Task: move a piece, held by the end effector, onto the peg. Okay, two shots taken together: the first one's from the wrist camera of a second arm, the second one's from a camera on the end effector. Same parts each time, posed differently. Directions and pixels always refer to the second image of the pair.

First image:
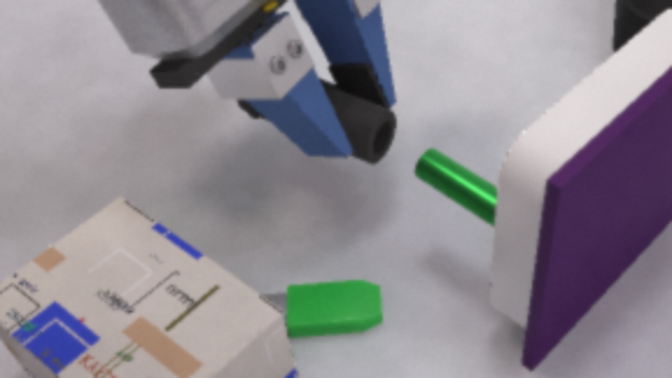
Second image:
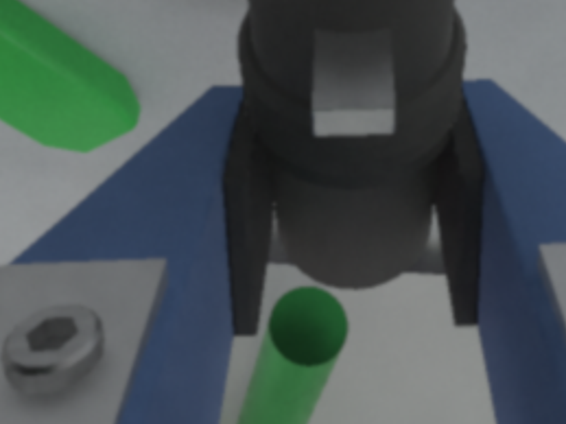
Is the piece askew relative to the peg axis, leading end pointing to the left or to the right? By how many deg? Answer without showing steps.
right, 11.5°
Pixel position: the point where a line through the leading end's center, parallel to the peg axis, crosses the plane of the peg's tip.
(323, 297)

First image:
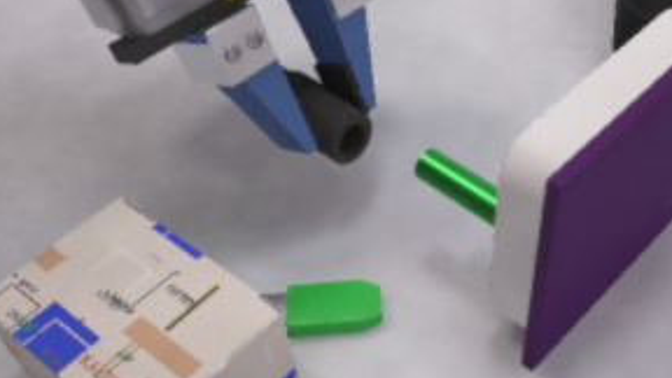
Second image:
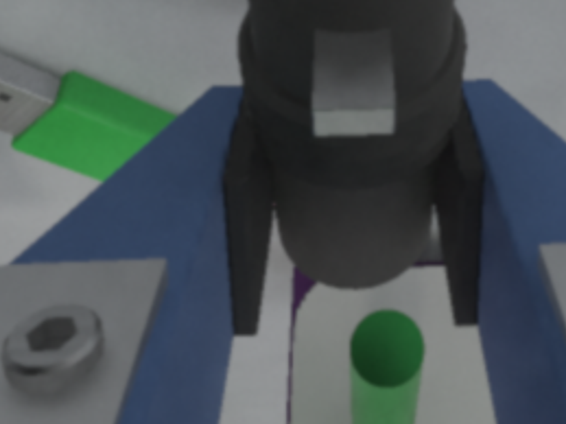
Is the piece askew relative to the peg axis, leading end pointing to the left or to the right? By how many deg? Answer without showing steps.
right, 0.1°
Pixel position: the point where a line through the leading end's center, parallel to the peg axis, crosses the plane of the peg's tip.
(356, 312)
